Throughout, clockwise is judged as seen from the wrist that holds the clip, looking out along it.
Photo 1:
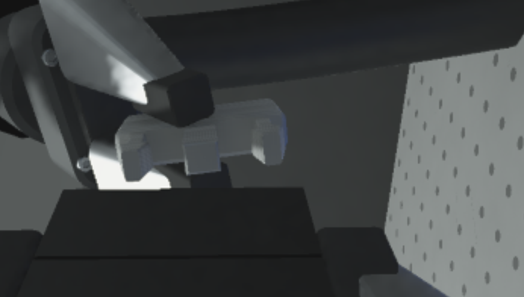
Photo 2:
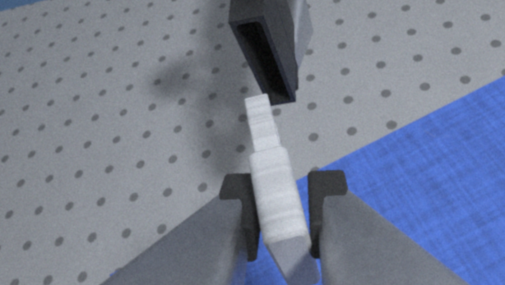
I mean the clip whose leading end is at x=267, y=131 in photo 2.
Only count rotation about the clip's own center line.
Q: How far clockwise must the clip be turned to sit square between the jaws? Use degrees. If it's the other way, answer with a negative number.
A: 6
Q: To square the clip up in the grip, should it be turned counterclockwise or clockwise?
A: Clockwise
